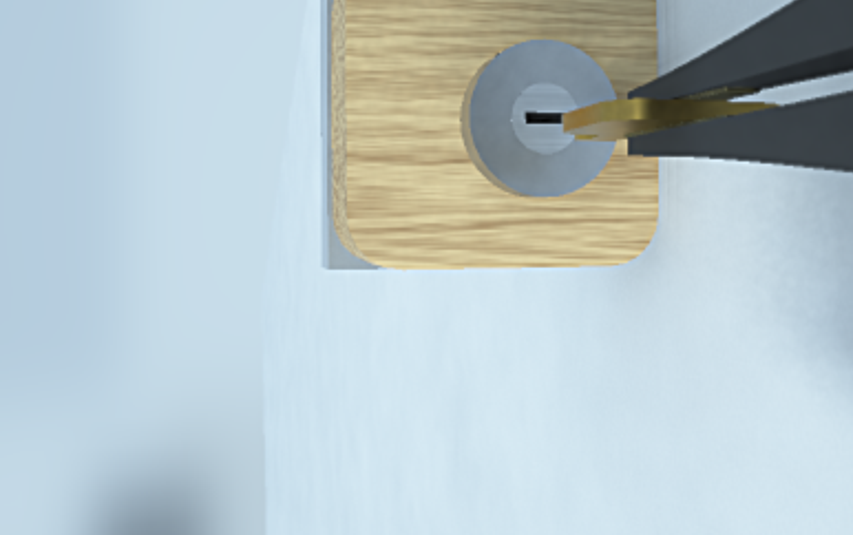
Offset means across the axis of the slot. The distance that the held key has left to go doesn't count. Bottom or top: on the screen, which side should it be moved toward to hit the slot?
top

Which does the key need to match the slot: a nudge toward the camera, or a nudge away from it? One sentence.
It needs a nudge toward the camera.

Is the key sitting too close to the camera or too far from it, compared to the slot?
Too far

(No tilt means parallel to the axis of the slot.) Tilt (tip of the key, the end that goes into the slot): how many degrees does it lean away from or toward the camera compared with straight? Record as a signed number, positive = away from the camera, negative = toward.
2°

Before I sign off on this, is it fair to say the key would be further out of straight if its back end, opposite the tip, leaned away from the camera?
No

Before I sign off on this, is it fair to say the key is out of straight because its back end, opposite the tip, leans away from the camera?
No
